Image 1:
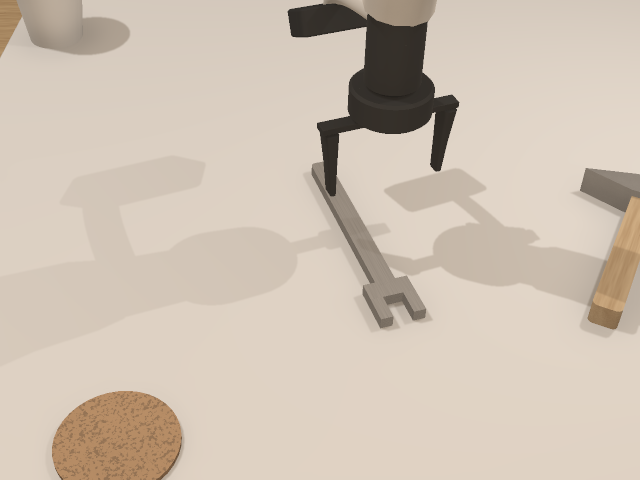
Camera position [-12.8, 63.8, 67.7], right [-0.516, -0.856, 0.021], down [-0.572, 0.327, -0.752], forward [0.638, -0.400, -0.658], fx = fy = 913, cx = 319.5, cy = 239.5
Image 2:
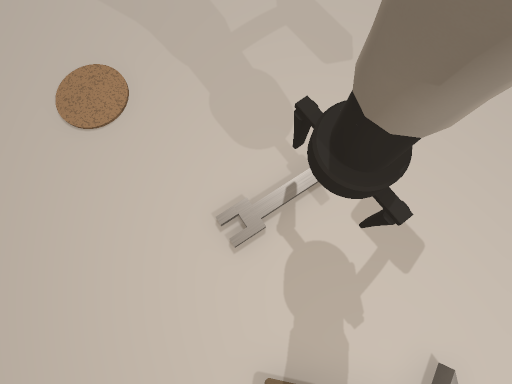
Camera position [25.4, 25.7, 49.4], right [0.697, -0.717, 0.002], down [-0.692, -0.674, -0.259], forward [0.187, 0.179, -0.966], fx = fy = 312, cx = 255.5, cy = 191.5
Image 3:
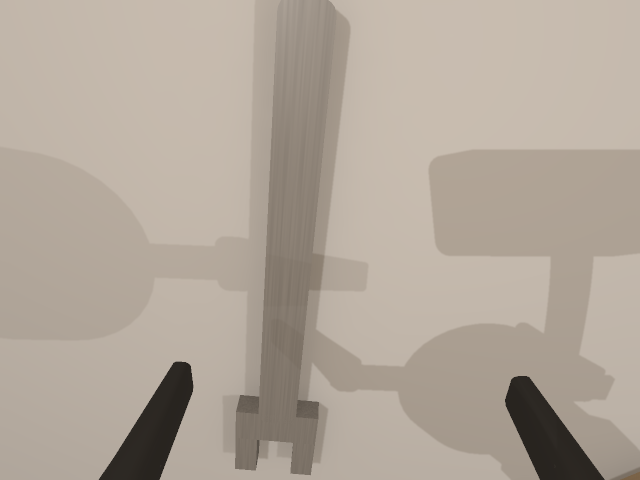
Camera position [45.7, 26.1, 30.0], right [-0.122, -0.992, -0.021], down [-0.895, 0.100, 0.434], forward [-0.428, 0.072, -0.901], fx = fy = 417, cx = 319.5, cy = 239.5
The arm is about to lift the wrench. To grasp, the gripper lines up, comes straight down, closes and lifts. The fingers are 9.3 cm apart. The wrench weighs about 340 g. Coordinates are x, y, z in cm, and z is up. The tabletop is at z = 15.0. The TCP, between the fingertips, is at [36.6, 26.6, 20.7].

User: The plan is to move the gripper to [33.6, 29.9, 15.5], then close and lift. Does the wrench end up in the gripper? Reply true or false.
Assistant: true

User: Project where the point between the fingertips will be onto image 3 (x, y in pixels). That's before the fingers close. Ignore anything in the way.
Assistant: [277, 352]
